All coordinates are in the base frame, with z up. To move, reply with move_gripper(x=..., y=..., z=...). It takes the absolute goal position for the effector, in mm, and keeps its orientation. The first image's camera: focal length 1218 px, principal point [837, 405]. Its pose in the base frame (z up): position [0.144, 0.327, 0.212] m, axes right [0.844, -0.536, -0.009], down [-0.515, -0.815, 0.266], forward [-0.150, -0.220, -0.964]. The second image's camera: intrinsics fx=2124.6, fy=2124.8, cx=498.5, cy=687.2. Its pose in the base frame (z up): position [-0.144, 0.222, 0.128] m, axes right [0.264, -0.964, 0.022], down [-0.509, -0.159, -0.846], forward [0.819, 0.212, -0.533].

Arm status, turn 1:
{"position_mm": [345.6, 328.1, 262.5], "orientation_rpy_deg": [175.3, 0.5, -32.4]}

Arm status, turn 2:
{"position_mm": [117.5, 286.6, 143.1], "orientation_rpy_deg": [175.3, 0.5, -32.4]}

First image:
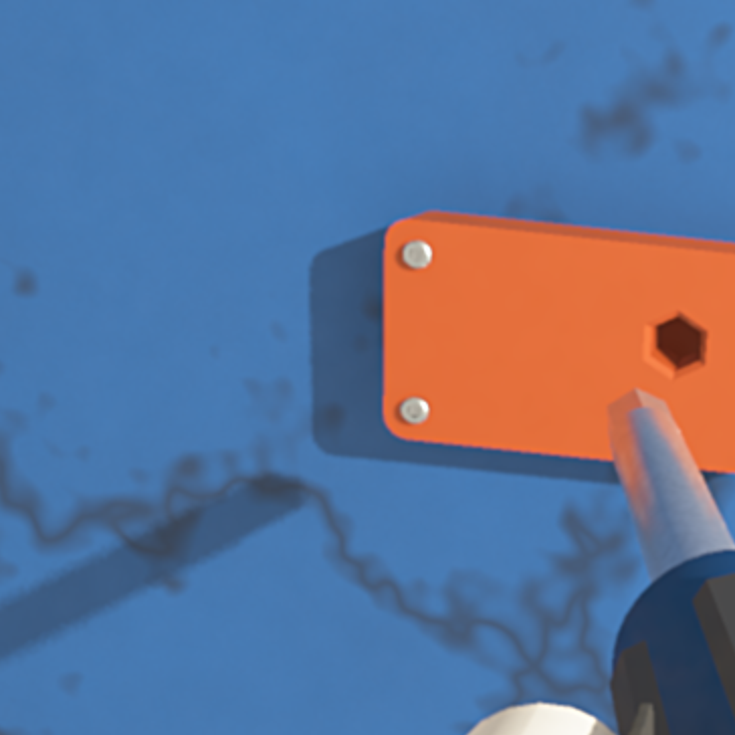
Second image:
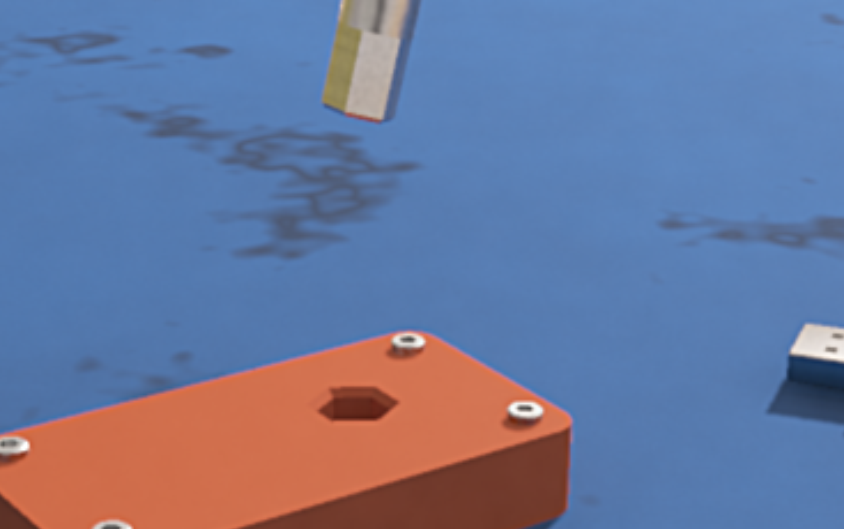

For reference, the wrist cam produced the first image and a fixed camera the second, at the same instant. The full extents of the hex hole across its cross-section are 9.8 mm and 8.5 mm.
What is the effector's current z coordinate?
143.1

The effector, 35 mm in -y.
move_gripper(x=117.5, y=251.6, z=143.1)

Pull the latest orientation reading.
[175.3, 0.5, -32.4]

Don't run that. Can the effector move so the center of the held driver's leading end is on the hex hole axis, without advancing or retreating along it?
move_gripper(x=118.6, y=288.0, z=143.1)

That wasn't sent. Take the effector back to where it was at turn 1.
move_gripper(x=345.6, y=328.1, z=262.5)
